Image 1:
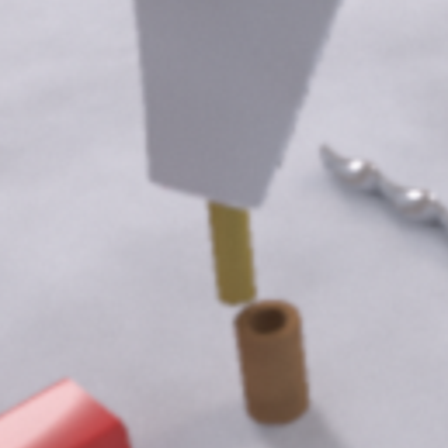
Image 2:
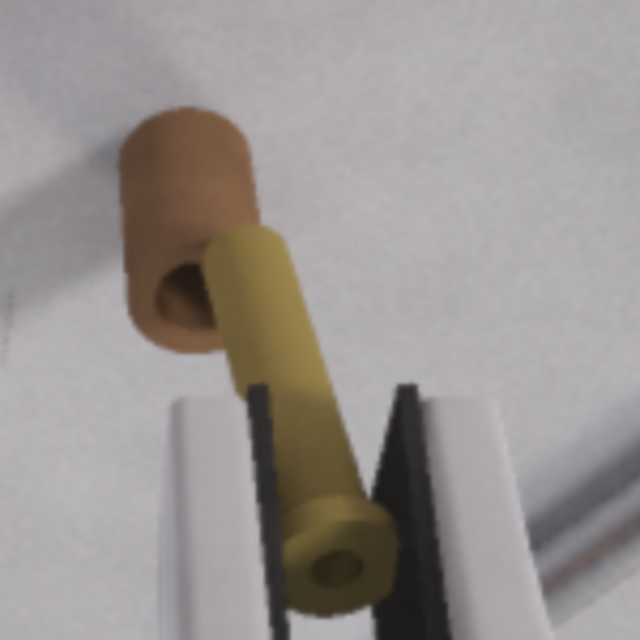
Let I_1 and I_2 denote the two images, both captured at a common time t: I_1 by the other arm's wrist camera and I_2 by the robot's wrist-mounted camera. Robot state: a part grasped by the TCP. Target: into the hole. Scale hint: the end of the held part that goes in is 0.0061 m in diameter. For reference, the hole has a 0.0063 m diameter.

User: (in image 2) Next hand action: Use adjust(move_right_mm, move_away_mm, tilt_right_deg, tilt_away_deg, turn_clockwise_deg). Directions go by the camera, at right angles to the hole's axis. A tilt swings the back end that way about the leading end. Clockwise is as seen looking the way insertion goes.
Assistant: adjust(-3.6, 4.7, -6, -1, 0)
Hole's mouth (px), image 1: (267, 319)
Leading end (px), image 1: (237, 295)
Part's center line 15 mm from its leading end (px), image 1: (228, 209)
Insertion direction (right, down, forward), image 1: [0.04, 0.85, 0.53]
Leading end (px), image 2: (245, 259)
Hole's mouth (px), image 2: (198, 299)
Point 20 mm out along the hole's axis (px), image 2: (218, 489)
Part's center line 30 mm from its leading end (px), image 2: (334, 562)
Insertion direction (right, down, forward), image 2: [0.02, -0.64, 0.76]
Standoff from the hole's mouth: 2.1 mm
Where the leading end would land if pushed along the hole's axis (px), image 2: (242, 241)
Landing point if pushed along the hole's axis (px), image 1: (238, 306)

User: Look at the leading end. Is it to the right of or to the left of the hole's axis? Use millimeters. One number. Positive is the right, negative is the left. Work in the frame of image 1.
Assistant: -4.1

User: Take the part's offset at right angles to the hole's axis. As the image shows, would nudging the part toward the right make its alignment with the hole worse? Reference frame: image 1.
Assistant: No
